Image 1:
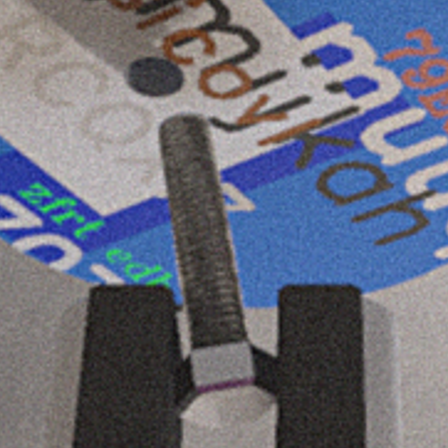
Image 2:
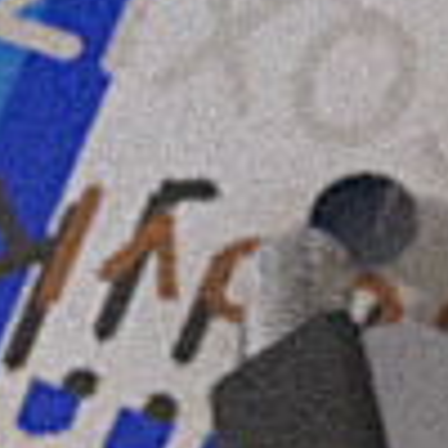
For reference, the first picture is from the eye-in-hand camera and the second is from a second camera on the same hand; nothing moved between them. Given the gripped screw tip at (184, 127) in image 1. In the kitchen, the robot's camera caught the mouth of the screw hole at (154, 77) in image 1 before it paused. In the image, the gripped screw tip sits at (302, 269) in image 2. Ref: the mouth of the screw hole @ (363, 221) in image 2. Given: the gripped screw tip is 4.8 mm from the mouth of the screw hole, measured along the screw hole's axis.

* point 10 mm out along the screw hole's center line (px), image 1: (148, 151)
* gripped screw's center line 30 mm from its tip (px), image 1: (225, 382)
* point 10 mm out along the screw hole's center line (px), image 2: (389, 324)
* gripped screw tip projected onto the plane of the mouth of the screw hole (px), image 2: (292, 221)
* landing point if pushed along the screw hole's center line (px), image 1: (186, 93)

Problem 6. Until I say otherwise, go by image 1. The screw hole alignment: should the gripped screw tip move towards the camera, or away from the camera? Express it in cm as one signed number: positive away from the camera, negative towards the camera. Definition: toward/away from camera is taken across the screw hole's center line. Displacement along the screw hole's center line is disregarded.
-0.21

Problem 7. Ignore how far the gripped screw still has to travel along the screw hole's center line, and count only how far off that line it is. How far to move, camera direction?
2.1 mm toward the camera.

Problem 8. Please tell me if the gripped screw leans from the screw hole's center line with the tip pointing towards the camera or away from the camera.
towards

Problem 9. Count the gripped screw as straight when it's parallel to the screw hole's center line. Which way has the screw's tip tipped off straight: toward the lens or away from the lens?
Toward the lens, by 3°.

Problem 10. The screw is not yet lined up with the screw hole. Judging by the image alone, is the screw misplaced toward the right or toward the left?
Toward the right

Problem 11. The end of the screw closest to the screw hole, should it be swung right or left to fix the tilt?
It should be swung right.

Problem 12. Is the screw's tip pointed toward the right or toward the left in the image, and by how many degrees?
Toward the left, 11°

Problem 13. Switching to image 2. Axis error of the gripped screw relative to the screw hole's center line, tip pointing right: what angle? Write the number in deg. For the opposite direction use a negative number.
11

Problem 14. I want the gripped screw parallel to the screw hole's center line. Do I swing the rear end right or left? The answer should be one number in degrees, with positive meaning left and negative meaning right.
-11
